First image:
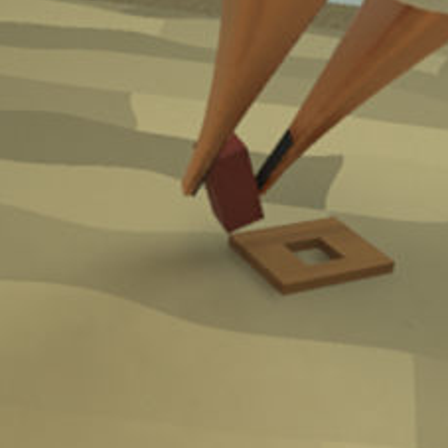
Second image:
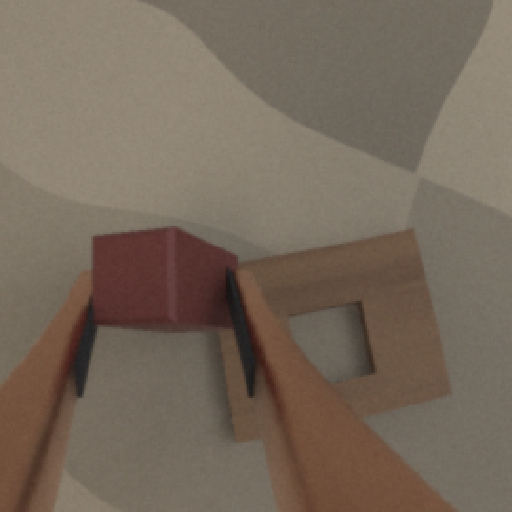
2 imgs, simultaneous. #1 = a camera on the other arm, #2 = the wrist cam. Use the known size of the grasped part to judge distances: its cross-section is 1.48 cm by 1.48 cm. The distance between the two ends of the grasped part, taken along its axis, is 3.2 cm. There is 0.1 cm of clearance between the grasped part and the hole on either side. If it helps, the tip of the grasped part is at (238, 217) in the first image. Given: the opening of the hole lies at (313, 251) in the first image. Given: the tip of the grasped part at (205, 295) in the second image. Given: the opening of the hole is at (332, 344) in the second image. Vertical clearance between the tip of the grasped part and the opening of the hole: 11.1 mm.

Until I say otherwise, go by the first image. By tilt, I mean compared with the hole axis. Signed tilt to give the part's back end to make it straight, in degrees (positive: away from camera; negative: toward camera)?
+13°

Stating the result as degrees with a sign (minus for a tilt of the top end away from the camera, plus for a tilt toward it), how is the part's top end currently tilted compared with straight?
+13°

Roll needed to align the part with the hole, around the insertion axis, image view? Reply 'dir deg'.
ccw 8

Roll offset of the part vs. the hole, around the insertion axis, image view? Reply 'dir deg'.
cw 8

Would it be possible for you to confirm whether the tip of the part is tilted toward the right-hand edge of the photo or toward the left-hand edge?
It is tilted toward the right-hand edge.

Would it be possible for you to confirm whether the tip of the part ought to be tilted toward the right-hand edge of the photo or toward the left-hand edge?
It ought to be tilted toward the left-hand edge.

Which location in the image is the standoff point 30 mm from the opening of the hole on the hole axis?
(326, 176)

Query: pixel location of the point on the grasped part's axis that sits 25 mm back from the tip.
(223, 160)

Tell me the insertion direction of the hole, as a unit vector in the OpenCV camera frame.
[-0.08, 0.85, 0.52]

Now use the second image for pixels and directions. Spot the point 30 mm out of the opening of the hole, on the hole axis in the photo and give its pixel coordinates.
(365, 328)

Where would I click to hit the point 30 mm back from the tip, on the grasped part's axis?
(135, 278)

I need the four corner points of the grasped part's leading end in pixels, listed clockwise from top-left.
(175, 266), (235, 260), (237, 325), (177, 328)

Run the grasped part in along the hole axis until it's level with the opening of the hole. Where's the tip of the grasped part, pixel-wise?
(206, 303)

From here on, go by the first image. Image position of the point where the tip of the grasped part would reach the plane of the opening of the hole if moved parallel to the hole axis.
(235, 244)
